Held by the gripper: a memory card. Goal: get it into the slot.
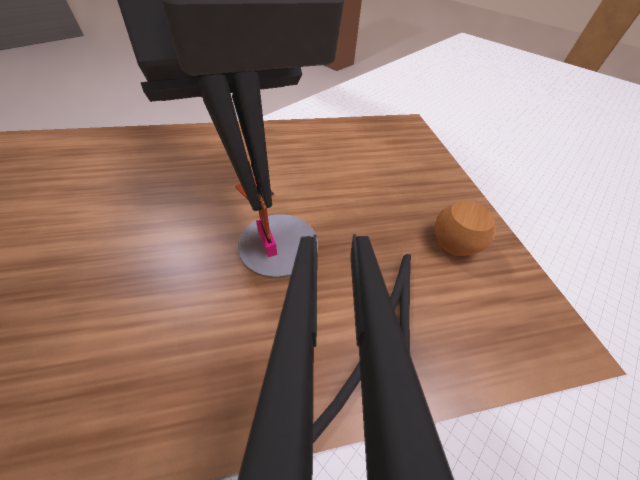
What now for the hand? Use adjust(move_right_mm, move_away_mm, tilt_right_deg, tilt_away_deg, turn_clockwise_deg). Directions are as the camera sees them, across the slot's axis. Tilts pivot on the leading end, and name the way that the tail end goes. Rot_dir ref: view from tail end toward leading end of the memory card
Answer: adjust(0.0, 0.0, 0, 0, 0)

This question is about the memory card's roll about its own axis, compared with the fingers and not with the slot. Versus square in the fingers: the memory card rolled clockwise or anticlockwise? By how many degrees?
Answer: 0°
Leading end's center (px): (265, 227)
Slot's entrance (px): (265, 231)
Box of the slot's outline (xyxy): [259, 220, 272, 243]
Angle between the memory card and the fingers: 45°
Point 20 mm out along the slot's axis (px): (263, 214)
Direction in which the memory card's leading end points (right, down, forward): [-0.06, 0.63, 0.78]
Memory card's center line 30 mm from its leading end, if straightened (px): (260, 199)
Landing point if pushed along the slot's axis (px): (265, 231)
